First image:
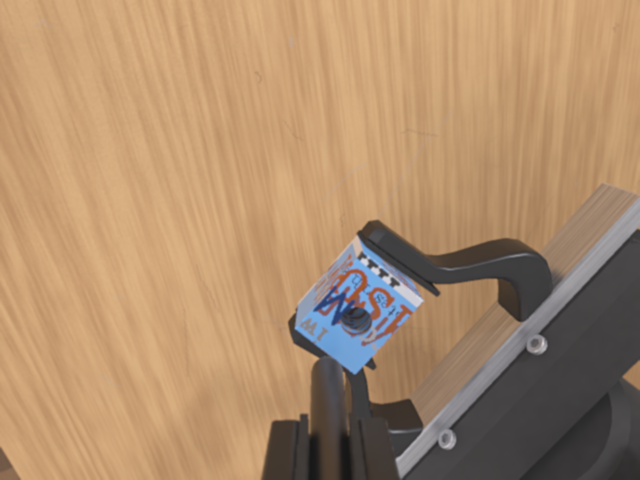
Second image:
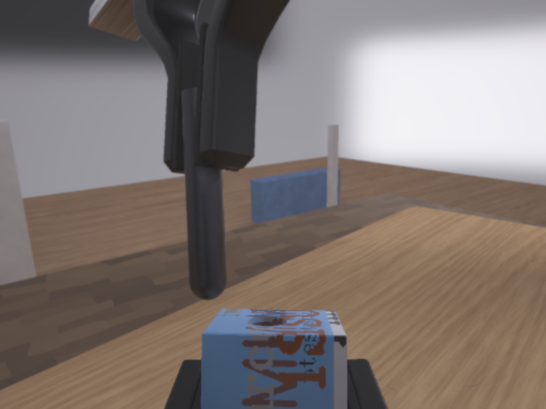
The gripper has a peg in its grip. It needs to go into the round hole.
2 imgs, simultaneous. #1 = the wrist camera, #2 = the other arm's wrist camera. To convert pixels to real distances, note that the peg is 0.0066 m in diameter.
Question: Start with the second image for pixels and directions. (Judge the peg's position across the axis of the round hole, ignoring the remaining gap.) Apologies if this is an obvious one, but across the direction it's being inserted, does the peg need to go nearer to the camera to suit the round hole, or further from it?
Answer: nearer

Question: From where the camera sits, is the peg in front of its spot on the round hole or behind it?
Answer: behind

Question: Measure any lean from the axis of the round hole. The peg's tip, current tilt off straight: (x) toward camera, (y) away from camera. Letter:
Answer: y

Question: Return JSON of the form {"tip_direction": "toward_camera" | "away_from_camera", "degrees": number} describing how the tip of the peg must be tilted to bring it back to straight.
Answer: {"tip_direction": "toward_camera", "degrees": 1.9}

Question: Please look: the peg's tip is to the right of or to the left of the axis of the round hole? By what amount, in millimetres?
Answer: 10.3 mm left

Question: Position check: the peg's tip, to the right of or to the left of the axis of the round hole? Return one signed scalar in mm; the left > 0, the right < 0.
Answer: 10.3

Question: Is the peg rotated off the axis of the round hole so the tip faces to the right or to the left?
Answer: Right

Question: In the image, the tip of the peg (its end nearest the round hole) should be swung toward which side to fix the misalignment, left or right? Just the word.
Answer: left
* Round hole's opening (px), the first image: (356, 321)
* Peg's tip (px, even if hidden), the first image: (326, 364)
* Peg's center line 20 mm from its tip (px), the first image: (328, 426)
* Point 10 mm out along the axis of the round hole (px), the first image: (360, 342)
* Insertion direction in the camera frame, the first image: [0.00, -0.22, 0.97]
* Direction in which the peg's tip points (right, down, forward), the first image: [0.00, -0.28, 0.96]
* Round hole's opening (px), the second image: (267, 321)
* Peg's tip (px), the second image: (208, 299)
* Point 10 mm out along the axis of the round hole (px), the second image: (267, 263)
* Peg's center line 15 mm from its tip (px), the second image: (205, 214)
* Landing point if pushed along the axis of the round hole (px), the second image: (208, 320)
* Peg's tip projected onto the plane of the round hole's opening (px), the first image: (326, 356)
